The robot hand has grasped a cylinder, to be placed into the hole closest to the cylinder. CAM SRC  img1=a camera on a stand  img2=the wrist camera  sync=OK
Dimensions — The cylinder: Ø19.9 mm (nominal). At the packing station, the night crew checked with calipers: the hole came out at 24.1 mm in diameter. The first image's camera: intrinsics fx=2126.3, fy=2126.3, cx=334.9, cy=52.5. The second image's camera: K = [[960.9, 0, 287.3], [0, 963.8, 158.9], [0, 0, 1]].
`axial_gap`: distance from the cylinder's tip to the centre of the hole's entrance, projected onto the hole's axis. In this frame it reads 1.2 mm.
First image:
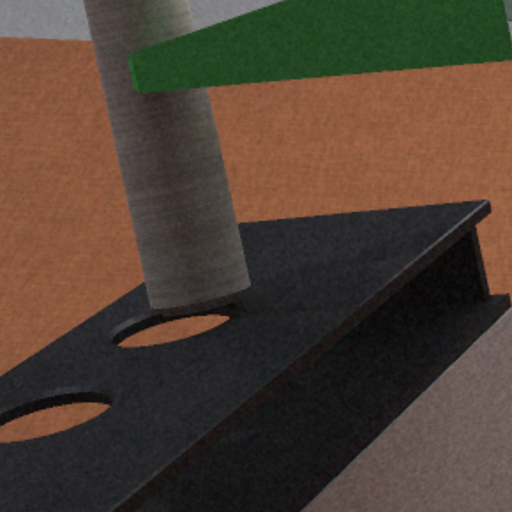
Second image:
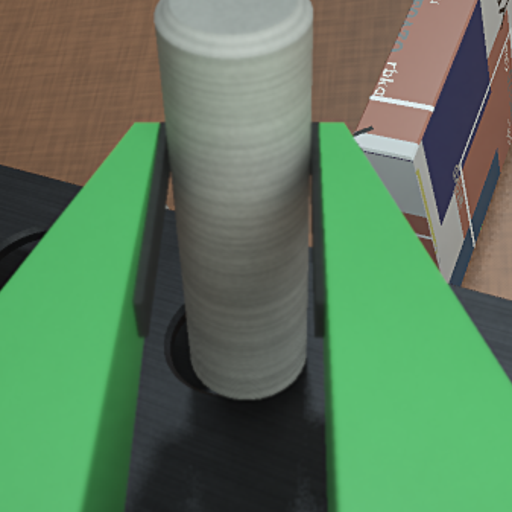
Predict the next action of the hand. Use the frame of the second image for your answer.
Tilt the cylinder's tail end 8 degrees to the left, pivoting on its tip. Move the cylinder 6.8 mm away from the viewer. Then guide it straight in.
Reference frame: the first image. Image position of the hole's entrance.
(171, 322)
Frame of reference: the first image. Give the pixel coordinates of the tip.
(202, 305)
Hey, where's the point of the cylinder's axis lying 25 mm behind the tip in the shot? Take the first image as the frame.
(175, 180)
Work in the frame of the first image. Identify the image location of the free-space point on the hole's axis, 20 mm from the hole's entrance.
(148, 224)
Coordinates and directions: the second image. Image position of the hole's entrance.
(234, 334)
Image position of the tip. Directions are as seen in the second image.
(248, 357)
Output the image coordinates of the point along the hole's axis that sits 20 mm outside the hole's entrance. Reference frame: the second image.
(214, 258)
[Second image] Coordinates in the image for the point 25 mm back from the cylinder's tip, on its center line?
(244, 258)
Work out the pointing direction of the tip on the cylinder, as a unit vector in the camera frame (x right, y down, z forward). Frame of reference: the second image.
[0.00, 0.75, 0.66]
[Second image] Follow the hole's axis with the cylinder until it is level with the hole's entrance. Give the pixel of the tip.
(250, 361)
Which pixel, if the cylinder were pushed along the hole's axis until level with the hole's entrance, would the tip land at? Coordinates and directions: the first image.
(204, 311)
